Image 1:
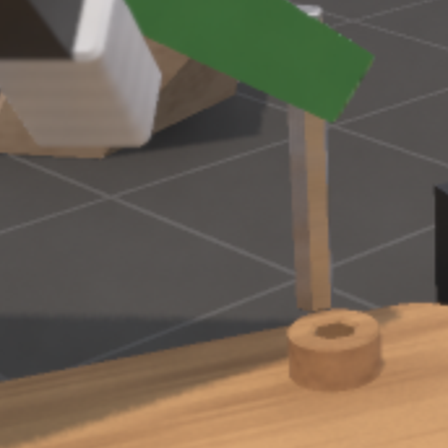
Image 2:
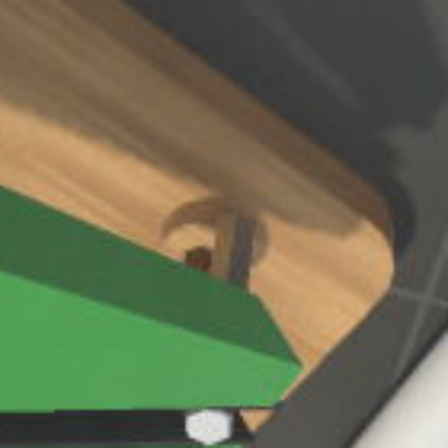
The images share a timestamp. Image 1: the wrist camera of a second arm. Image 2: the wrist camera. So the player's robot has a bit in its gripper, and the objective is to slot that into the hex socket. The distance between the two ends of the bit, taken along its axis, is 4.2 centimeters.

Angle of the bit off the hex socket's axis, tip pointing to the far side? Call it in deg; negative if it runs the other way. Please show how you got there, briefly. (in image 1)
If it were straight, the bit would be seen about 65° from end-on
It's seen about 66° from end-on
Its tail end leans 66 - 65 = 1° to the far side, so its tip points to the near side
Answer: -1
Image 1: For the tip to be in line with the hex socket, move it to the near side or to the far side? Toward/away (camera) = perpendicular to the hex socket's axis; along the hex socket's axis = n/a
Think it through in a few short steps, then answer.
Image 1: tip at (315,305), hex socket at (334,328)
Image 2: tip at (237,227), hex socket at (204,265)
Let g be the gap along the axis, d the offset away from image 1's camera, and s the offset to the right in image 1
s ≈ -2.4 mm
In image 1 it looks 3.2 mm out along the axis: 0.9 g + 0.43 d = 3.2
In image 2 it looks -5.7 mm out along the axis: 0.53 g - 0.62 d + 0.58 s = -5.7
Solving: g = 0.2 mm, d = 7.1 mm
Answer: Near side
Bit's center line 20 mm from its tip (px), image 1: (309,168)
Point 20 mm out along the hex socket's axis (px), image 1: (329,189)
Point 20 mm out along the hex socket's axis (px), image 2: (187,354)
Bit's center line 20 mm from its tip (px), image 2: (224,312)
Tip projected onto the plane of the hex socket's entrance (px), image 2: (237,226)
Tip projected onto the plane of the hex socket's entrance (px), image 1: (315,306)
